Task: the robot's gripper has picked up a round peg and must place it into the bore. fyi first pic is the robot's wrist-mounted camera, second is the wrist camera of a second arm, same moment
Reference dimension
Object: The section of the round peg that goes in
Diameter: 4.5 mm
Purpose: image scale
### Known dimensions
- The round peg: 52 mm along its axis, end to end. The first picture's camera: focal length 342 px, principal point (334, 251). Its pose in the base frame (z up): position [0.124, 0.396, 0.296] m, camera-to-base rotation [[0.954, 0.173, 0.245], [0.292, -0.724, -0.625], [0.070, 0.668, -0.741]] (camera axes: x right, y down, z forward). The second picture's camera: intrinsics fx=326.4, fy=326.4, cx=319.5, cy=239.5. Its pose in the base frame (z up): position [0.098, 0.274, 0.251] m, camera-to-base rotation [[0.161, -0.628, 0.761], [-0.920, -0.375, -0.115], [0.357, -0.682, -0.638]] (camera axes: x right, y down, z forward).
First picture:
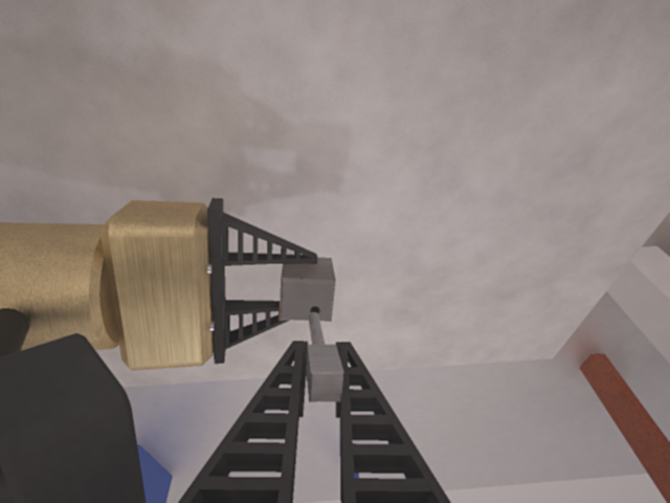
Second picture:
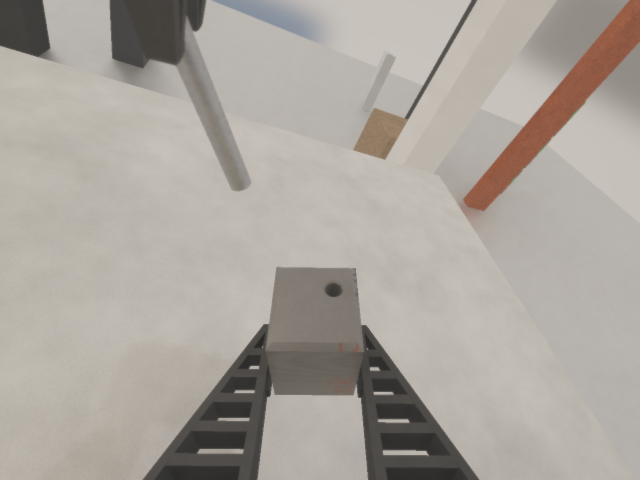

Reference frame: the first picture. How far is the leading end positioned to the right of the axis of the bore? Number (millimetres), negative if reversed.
-0.8
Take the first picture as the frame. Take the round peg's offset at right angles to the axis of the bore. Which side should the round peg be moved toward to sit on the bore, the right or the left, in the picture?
right
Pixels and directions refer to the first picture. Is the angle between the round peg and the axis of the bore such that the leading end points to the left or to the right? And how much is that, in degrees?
3° left
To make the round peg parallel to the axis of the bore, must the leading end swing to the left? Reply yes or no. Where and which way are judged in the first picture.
no
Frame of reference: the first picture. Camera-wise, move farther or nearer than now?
Farther
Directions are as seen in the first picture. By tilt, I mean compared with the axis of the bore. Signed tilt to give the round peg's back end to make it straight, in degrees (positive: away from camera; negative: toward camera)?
+12°
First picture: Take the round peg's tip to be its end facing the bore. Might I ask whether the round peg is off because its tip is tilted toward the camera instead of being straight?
No
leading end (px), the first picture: (313, 317)
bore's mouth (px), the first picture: (314, 310)
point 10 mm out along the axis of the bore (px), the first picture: (315, 321)
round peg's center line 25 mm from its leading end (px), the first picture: (318, 343)
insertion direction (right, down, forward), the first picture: [-0.08, -0.37, 0.92]
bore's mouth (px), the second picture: (333, 288)
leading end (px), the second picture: (241, 185)
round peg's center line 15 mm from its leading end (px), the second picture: (212, 116)
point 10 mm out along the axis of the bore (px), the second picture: (335, 267)
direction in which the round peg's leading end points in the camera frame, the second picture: [0.19, 0.72, 0.67]
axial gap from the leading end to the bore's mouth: 39.3 mm
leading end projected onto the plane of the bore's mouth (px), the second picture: (261, 296)
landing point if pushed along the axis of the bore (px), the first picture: (311, 275)
